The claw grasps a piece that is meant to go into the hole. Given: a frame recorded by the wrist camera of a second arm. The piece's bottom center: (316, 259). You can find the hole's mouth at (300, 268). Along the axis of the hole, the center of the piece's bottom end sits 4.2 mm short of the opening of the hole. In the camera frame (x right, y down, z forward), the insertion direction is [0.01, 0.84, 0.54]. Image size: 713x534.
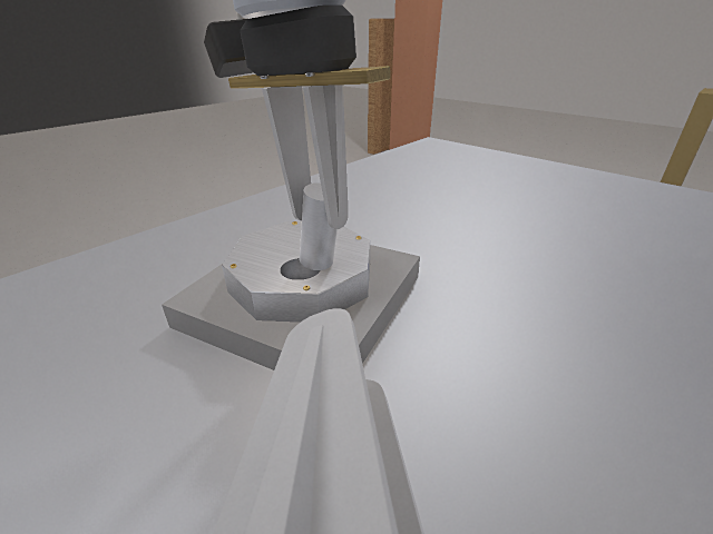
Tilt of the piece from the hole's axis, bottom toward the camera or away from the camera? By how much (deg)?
7 deg away
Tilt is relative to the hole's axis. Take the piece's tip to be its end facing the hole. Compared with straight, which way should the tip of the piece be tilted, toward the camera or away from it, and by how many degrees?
Toward the camera, 7°
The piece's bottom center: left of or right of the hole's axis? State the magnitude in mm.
11.4 mm right
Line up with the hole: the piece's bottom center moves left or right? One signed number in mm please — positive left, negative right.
11.4
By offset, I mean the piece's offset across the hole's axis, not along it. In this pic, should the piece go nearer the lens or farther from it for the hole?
Nearer
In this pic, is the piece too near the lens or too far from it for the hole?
Too far
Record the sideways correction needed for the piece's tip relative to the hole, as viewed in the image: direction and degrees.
Right, 8°
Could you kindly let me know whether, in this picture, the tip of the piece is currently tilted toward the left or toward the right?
The tip is tilted toward the left.
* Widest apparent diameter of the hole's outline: 41 px
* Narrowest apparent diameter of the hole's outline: 22 px
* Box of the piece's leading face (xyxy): [299, 249, 333, 270]
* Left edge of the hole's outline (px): (279, 270)
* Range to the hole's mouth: 27.2 cm
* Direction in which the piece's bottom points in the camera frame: [-0.14, 0.78, 0.61]
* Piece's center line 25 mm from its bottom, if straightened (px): (314, 227)
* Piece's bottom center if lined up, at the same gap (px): (300, 263)
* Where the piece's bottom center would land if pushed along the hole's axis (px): (316, 264)
